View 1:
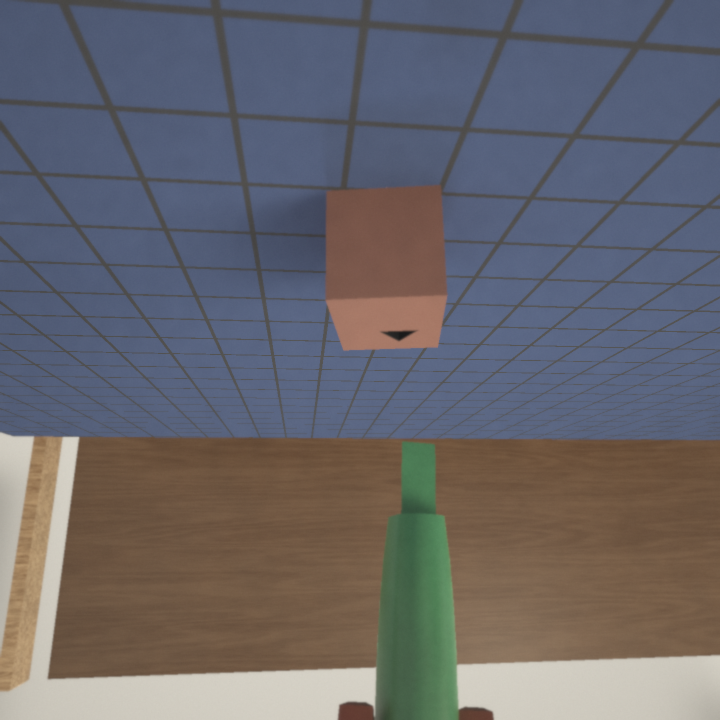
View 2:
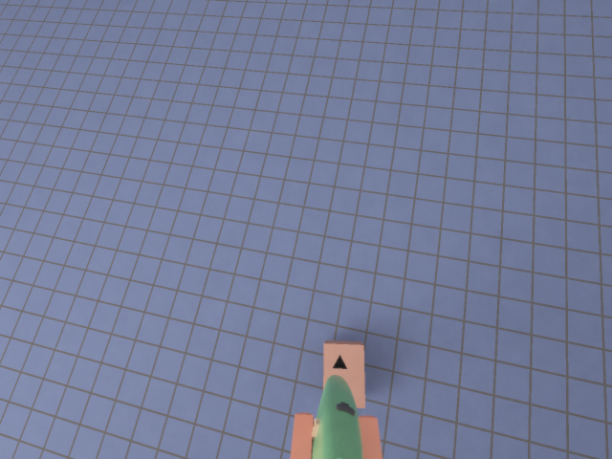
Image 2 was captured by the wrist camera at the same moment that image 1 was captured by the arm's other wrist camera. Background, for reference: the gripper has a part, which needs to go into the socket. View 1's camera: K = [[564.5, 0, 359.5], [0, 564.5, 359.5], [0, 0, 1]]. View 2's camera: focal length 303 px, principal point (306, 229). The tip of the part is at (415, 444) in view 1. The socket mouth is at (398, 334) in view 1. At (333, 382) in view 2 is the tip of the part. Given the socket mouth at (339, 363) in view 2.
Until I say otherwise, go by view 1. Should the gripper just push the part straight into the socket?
No. Tilt the part's rear end 2° right and 4° to the far side, pivoting on its tip. Roll it 17° counterclockwise, as seen from its rear end. Shift the part 3.0 mm left and 5.3 mm to the far side. Then slide it straight in.

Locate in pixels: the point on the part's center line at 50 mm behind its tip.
(415, 701)

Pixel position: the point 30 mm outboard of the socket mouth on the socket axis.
(402, 457)

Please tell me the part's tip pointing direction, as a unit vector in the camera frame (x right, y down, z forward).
[0.04, -0.94, 0.35]

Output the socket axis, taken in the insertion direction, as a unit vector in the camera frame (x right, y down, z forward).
[-0.01, -0.96, 0.28]

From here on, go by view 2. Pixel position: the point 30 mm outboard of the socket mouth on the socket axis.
(339, 372)

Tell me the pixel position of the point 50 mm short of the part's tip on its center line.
(335, 422)

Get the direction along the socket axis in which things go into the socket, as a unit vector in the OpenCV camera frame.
[0.12, 0.27, 0.96]

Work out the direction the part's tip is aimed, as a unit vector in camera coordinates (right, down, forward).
[0.08, 0.20, 0.98]

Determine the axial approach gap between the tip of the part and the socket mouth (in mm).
27.9 mm

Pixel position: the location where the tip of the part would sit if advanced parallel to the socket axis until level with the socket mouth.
(335, 373)

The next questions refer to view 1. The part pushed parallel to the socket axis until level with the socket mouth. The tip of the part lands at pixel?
(411, 326)
